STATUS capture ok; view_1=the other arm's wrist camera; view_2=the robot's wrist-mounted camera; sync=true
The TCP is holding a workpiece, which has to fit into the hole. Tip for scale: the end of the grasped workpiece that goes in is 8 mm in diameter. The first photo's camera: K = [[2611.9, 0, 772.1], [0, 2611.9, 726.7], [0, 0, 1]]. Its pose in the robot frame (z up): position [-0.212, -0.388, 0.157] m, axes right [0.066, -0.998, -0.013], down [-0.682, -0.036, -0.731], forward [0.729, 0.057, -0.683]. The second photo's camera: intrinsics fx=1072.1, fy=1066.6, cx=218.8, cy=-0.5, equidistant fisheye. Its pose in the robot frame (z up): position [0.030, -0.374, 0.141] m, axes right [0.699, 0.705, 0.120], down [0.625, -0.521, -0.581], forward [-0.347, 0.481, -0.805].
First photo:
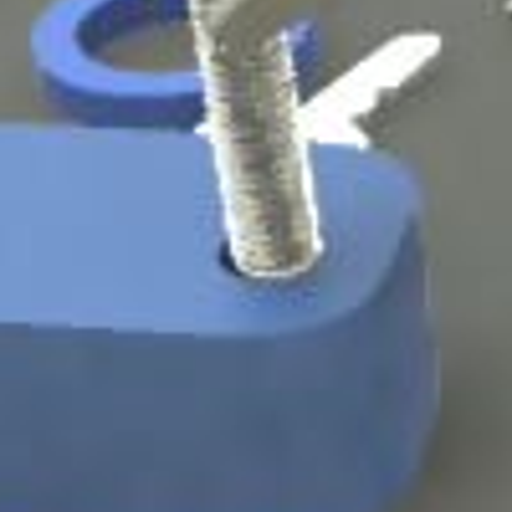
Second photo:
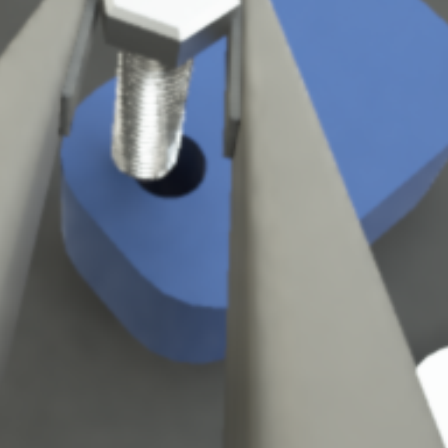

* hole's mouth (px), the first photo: [267, 252]
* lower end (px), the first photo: [278, 257]
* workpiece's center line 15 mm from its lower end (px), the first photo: [254, 112]
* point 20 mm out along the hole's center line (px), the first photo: [235, 58]
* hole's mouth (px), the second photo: [168, 164]
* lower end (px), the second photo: [143, 152]
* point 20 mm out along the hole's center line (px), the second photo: [183, 80]
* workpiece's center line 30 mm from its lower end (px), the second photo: [162, 12]
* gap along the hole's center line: 1.2 mm
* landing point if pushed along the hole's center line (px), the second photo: [143, 157]
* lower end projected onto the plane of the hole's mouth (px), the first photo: [280, 268]
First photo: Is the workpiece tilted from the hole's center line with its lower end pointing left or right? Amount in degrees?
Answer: 0°
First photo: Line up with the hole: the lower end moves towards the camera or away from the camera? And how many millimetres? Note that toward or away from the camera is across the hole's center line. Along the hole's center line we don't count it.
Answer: away, 3.1 mm
